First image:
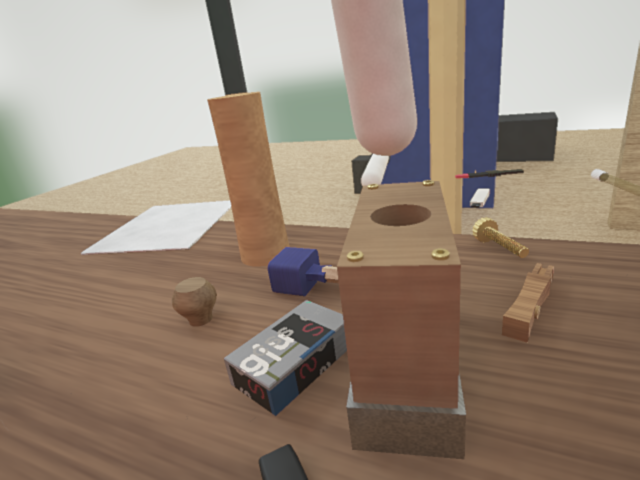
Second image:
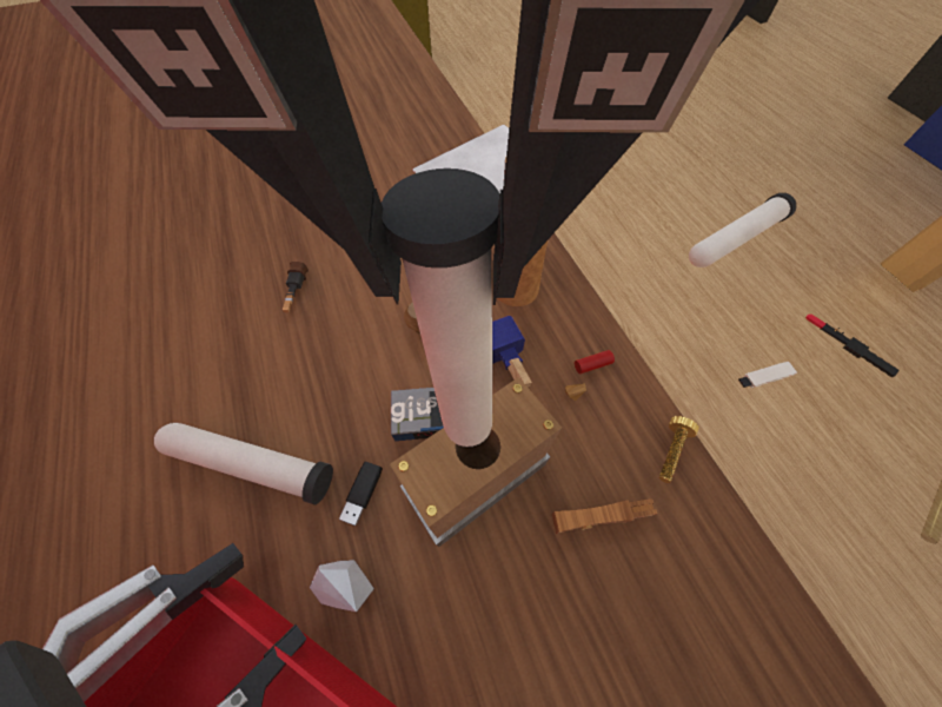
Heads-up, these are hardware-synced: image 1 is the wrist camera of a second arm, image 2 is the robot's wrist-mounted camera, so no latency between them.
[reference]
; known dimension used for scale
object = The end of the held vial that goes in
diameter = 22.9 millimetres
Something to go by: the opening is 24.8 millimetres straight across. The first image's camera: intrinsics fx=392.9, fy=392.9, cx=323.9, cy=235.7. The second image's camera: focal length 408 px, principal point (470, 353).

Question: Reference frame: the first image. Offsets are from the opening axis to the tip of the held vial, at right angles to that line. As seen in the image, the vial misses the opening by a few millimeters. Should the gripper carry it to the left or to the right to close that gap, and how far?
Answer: To the right, 2.9 mm

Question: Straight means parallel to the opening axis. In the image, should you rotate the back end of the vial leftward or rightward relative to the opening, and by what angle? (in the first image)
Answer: Rightward, 5.4°

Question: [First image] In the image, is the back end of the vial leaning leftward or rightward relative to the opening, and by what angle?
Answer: Leftward, 5.4°

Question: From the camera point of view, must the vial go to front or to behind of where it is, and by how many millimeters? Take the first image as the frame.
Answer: To behind, 3.7 mm
